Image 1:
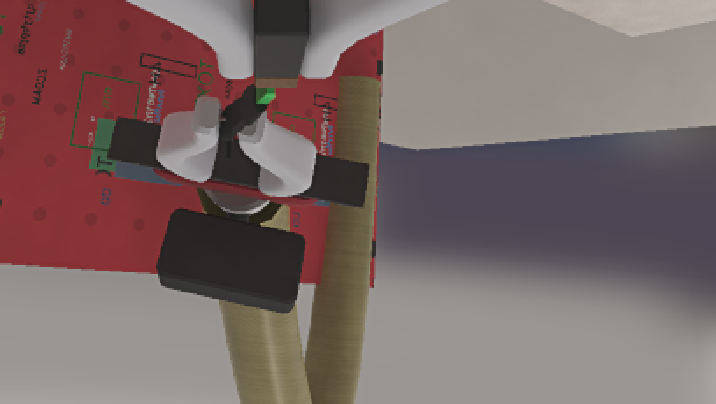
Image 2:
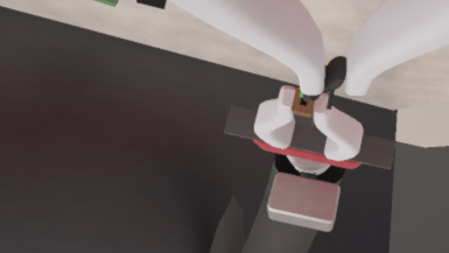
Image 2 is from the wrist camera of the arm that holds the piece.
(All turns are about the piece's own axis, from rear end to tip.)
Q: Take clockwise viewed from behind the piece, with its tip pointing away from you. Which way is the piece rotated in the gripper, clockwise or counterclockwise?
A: Clockwise
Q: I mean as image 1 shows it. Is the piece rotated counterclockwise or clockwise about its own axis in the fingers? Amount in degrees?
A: Counterclockwise, 9 deg
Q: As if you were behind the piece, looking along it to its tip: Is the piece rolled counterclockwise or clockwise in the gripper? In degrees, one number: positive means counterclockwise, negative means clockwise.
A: -9
